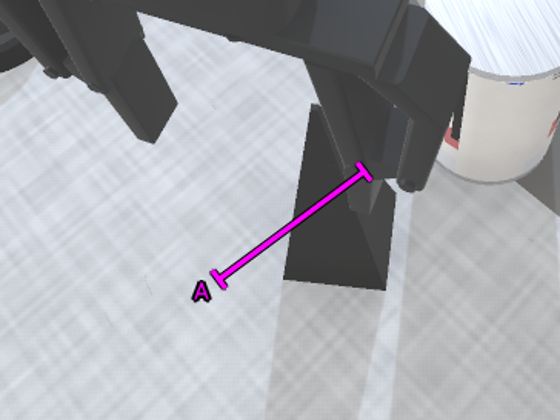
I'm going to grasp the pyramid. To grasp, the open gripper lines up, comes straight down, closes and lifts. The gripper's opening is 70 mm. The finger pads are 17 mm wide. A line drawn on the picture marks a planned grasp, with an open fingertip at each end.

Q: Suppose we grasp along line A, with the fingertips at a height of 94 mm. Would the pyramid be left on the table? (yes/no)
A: yes
